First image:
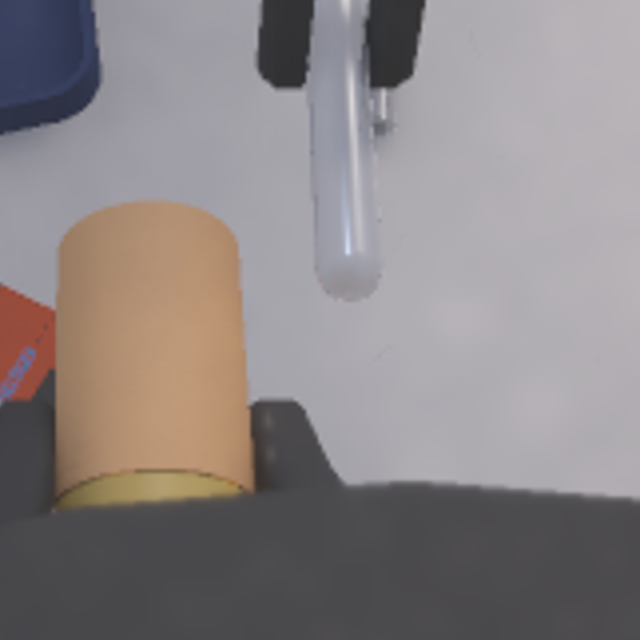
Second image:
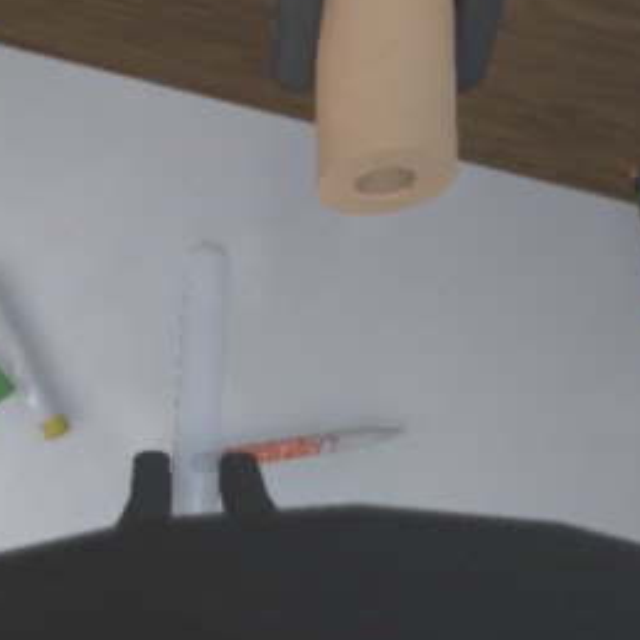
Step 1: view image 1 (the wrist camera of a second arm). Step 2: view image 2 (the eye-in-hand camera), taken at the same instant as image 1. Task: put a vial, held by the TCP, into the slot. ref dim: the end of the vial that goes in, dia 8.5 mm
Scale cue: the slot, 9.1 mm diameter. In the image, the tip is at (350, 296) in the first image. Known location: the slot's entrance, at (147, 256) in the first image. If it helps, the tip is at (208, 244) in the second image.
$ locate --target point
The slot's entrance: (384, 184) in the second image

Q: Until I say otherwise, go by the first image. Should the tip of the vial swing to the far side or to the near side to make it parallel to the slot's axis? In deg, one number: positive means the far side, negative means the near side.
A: 1
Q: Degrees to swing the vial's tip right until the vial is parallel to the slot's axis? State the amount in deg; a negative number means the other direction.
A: 3
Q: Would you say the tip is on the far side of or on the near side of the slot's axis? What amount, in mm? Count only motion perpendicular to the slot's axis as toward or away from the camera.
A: far side, 18.5 mm
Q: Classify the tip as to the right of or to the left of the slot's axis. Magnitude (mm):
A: right, 24.0 mm
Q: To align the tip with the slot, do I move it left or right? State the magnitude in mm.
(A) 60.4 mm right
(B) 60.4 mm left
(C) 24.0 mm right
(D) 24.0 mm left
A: D
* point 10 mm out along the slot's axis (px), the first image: (145, 186)
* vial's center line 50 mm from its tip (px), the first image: (334, 9)
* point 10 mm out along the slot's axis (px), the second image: (385, 245)
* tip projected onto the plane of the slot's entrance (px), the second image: (208, 224)
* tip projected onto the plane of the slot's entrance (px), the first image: (353, 320)
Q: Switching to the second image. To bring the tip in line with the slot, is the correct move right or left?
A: right
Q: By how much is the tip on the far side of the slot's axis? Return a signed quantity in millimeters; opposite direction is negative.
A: 8.9
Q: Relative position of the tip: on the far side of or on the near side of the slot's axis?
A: far side
